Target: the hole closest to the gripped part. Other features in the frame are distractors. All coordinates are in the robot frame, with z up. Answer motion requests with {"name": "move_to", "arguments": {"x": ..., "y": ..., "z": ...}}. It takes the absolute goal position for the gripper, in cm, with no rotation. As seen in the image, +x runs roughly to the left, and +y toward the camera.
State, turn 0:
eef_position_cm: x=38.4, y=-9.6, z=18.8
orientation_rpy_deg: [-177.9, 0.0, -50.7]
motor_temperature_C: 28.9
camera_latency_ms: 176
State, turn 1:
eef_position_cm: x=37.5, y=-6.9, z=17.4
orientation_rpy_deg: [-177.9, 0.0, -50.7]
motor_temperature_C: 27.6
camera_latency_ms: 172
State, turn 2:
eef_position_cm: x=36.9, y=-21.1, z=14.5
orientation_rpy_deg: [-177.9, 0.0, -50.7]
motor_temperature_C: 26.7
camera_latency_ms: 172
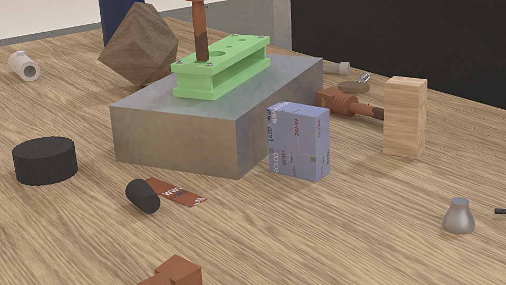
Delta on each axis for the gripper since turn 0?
x=-1.5, y=-11.5, z=-4.3
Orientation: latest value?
[-177.9, 0.0, -50.7]
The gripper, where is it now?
x=36.9, y=-21.1, z=14.5
